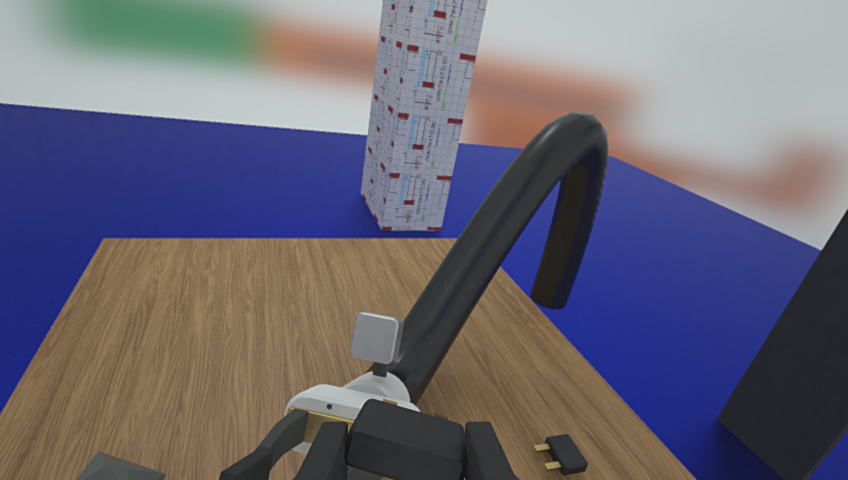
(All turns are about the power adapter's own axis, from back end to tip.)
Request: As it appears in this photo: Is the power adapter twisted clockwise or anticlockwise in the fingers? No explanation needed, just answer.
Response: clockwise

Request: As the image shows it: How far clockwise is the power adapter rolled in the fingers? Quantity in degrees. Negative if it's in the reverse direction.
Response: 14
